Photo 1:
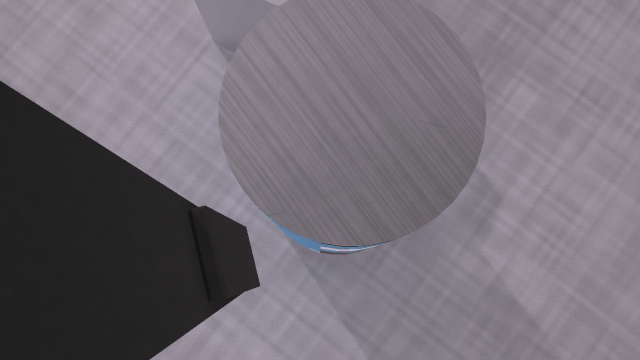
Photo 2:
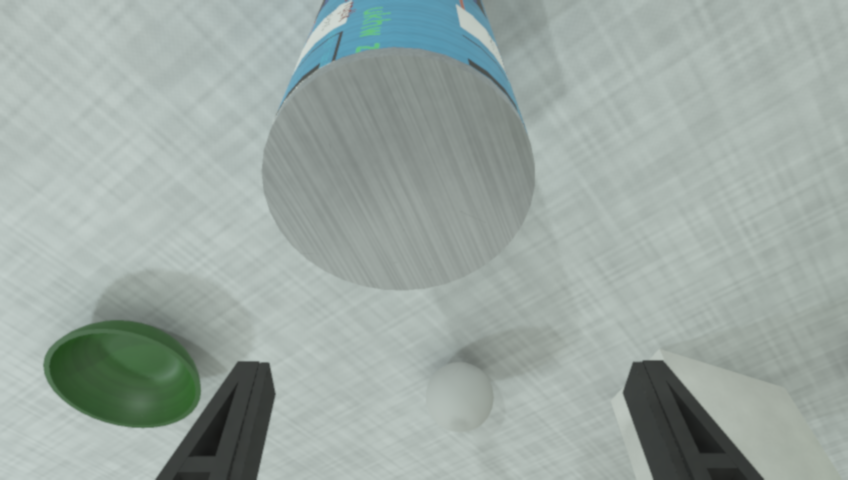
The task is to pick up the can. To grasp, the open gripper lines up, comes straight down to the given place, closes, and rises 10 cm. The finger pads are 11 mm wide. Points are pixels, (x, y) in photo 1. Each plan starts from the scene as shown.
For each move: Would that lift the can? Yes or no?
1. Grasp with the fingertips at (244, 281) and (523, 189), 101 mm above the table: No
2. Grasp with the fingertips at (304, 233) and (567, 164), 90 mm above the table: No
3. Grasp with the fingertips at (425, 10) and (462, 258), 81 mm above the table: No
